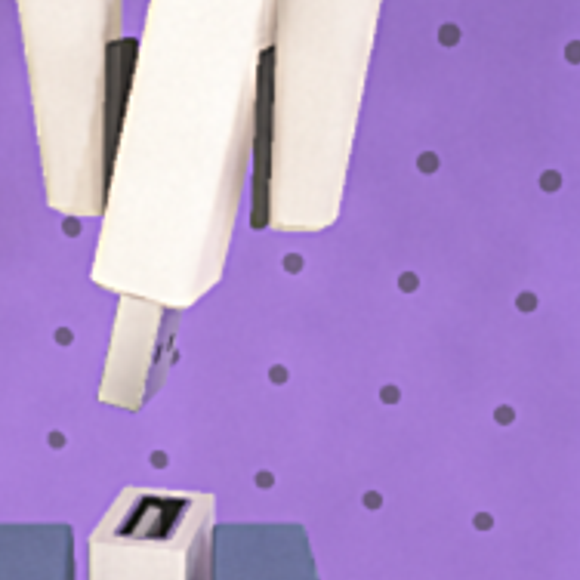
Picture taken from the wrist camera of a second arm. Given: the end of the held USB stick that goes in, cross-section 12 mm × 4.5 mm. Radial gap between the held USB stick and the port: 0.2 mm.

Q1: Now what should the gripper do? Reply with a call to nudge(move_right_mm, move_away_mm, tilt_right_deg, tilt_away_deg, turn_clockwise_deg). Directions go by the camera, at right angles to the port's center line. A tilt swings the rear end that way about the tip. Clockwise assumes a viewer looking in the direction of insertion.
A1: nudge(2.6, -3.3, -12, 2, -2)
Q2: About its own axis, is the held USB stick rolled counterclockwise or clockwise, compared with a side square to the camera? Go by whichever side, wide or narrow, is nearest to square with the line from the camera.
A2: clockwise
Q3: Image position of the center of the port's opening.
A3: (154, 516)
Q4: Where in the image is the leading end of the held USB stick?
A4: (131, 393)
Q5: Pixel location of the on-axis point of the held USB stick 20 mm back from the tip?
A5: (175, 205)
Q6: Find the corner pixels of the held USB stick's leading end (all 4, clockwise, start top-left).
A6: (95, 401), (126, 373), (165, 385), (137, 414)
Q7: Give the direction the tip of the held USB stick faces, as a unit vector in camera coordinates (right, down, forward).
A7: [-0.24, 0.89, 0.39]
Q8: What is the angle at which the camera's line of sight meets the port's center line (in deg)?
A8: 70
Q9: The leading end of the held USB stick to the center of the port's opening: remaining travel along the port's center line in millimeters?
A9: 12.4 mm
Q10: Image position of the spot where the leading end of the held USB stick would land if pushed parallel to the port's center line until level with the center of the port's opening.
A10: (129, 505)
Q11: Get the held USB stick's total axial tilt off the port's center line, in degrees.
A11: 12
